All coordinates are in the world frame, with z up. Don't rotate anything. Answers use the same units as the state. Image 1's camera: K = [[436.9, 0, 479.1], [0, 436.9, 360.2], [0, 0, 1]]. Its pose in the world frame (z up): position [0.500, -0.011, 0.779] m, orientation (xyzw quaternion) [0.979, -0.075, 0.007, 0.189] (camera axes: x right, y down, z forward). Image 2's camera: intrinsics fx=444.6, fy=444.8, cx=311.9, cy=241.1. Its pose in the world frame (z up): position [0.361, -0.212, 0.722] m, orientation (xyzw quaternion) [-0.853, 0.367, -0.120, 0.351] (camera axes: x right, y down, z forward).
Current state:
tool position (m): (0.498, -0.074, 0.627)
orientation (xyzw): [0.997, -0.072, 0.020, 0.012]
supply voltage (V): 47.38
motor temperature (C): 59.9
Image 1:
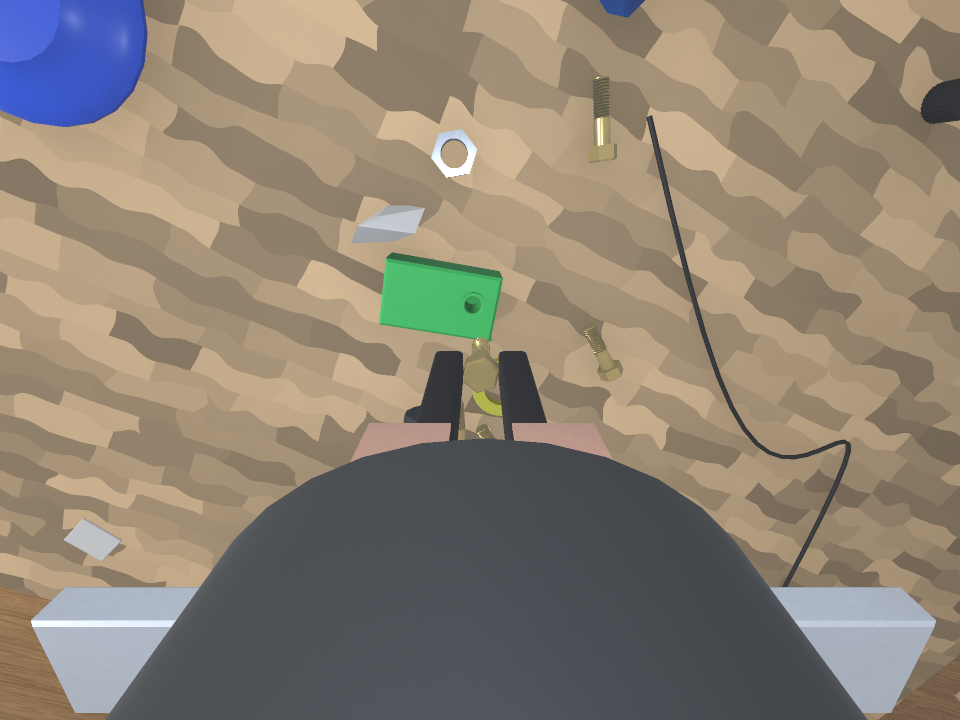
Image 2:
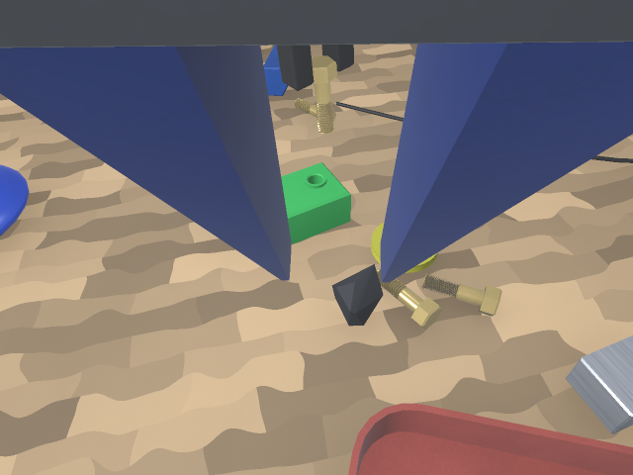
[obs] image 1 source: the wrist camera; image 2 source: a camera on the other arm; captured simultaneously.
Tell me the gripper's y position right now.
-0.074

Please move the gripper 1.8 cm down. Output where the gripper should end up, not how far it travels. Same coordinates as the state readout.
(0.498, -0.074, 0.609)

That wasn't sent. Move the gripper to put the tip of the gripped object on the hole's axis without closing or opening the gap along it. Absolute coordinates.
(0.497, -0.065, 0.627)
